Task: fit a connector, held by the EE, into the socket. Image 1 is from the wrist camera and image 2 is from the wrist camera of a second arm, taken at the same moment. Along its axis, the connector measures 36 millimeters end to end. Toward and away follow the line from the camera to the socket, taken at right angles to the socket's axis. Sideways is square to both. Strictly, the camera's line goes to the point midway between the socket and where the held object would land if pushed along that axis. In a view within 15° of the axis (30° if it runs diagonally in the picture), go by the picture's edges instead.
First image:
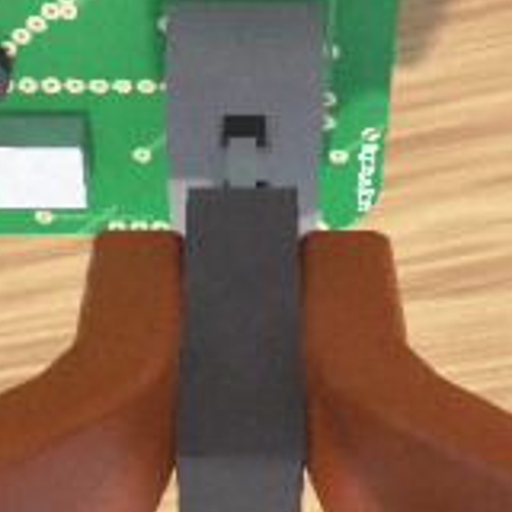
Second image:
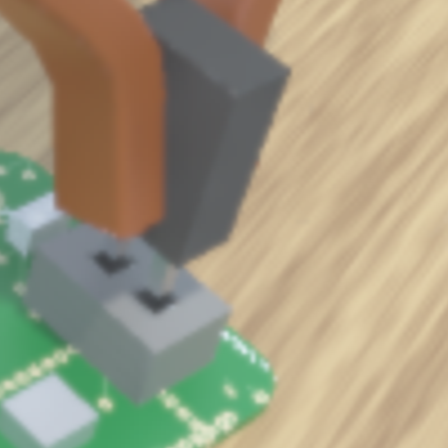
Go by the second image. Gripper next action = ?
It's lined up and straight, so slide it straight in.

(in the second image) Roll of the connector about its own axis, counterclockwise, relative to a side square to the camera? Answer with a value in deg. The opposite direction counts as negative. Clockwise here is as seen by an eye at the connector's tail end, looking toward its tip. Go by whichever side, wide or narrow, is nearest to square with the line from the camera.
-33.2
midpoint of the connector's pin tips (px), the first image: (242, 180)
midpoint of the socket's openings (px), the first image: (244, 167)
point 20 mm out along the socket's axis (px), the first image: (242, 340)
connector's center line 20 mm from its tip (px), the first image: (241, 354)
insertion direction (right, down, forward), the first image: [0.00, -0.71, 0.70]
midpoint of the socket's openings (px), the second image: (133, 277)
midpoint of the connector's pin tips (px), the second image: (135, 268)
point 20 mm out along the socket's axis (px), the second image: (171, 159)
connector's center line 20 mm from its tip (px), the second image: (173, 148)
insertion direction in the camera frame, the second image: [-0.08, 0.68, 0.73]
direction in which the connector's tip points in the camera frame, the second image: [-0.08, 0.69, 0.72]
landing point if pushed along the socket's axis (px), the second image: (132, 277)
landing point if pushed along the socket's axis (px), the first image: (242, 167)
